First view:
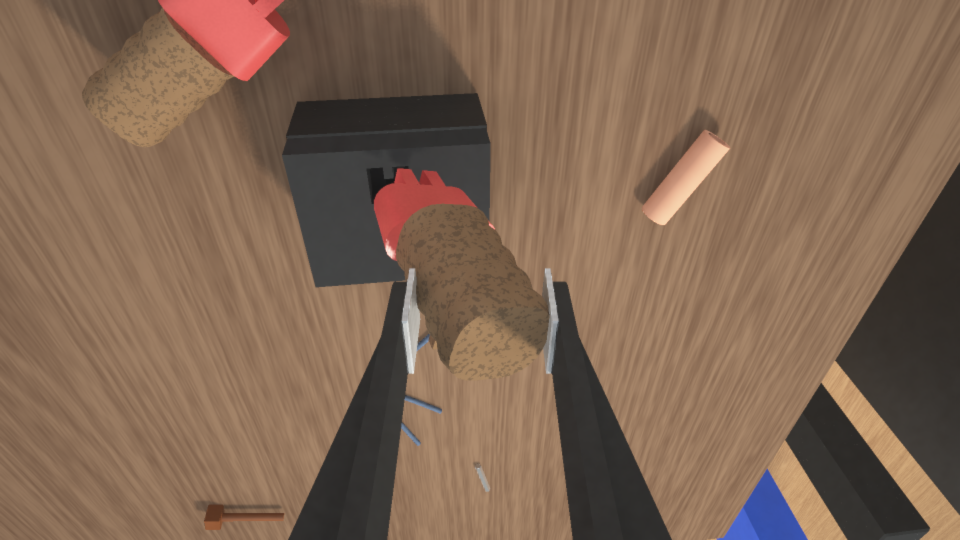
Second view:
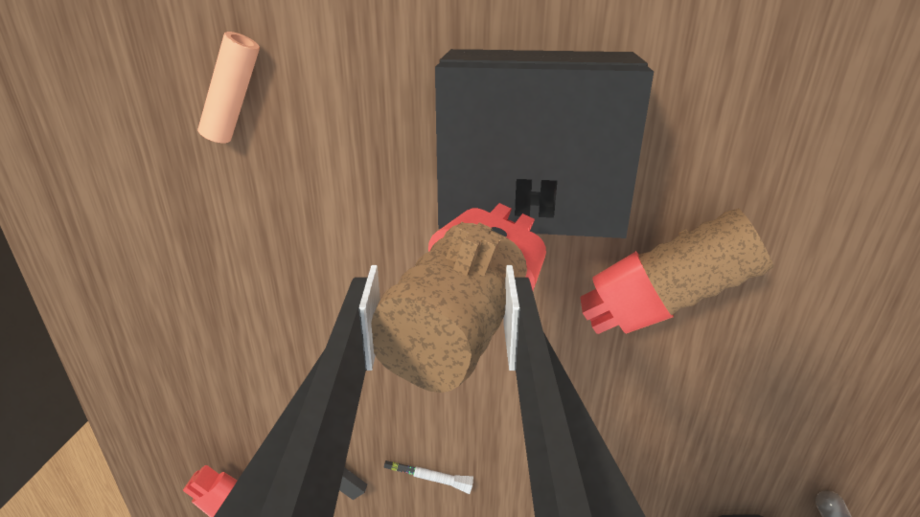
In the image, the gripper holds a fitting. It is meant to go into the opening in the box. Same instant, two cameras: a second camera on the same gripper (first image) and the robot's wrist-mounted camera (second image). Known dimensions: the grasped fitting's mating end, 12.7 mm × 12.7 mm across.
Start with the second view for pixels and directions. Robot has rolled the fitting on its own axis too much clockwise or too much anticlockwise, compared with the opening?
clockwise
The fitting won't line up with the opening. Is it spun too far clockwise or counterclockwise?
It's spun 17° too far clockwise.
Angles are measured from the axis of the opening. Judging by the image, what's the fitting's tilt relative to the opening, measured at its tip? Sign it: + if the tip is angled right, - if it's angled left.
15°
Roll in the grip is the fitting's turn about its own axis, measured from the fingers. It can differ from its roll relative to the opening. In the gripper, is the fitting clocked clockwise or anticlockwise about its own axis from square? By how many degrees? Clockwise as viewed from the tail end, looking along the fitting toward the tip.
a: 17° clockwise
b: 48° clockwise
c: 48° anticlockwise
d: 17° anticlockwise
a
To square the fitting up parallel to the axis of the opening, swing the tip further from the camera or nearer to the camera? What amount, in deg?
nearer, 1°
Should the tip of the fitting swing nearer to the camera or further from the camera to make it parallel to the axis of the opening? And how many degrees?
nearer, 1°
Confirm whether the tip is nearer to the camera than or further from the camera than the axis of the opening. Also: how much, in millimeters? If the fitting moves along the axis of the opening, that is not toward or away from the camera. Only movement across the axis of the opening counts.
further, 5.6 mm
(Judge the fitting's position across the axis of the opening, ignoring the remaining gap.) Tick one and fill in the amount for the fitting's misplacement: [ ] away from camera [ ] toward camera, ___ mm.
Away from camera, 5.6 mm
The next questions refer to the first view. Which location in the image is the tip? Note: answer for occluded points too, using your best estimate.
(412, 186)
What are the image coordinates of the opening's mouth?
(389, 185)
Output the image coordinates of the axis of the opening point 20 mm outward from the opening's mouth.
(389, 219)
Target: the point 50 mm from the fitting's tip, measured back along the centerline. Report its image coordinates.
(469, 287)
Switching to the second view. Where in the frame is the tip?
(510, 226)
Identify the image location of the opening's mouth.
(535, 198)
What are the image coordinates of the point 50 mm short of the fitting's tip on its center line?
(453, 300)
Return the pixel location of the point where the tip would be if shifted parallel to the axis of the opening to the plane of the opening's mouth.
(512, 212)
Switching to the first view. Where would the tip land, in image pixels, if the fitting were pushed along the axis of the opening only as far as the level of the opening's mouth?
(411, 168)
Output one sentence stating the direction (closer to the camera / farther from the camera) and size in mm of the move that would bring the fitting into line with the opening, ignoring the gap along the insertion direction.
Move it 6.3 mm farther from the camera.
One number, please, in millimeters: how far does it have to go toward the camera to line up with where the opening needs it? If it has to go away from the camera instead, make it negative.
-6.3 mm
